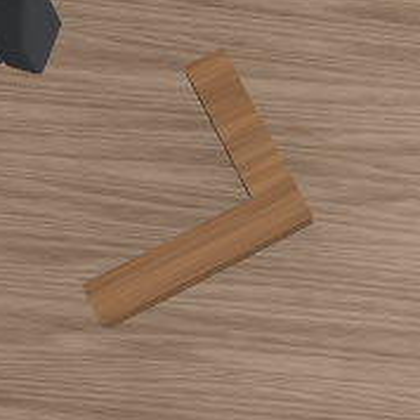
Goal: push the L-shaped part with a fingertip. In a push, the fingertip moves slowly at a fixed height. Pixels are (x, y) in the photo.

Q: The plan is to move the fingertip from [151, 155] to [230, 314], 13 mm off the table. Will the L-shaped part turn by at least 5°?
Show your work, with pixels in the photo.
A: In the photo, it goes mostly down.
The center of mass is at [216, 201].
The push's line passes left of the center of mass.
Pushing down, left of the center of mass, turns it counterclockwise.
Answer: Yes
